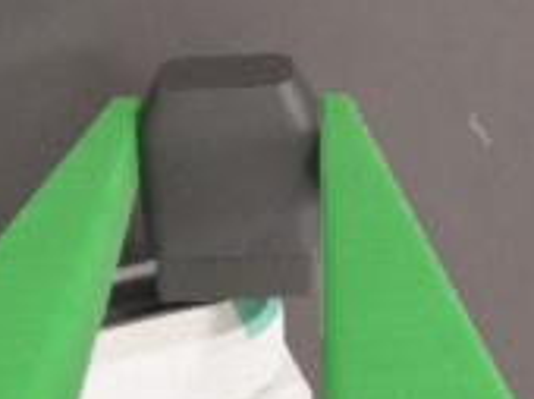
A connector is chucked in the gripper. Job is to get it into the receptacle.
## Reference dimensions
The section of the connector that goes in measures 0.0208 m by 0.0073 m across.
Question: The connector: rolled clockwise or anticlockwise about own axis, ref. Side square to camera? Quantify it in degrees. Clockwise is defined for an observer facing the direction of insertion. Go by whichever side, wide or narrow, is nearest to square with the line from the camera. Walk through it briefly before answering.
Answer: Across its leading end, its midline runs from (160, 286) to (318, 279)
Square to the camera, that would run from (159, 291) to (317, 274)
So it's rolled about 6° clockwise
Answer: Clockwise, 6 degrees
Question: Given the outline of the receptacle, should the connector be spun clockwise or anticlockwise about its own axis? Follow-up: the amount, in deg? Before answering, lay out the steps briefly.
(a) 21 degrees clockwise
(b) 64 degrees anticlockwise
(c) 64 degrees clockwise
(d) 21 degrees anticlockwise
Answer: Across its leading end, its midline runs from (160, 286) to (318, 279)
Matched to the receptacle, that would run from (162, 304) to (313, 262)
So it's rolled about 21° clockwise
Answer: d
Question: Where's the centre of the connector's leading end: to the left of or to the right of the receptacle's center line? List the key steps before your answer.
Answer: Leading end at (239, 283), receptacle at (145, 297)
Gap along the axis ≈ 1.7 mm
Pushed straight in, it lands at (239, 294)
Its miss has a component of 94.7 px to the right
Scale that way ≈ 7.66 px/mm
Offset = 94.7 / 7.66 = 12.4 mm
Answer: Right
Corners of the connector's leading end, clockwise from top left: (163, 269), (318, 262), (318, 297), (156, 304)
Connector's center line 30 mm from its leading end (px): (225, 72)
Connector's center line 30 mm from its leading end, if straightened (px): (233, 69)
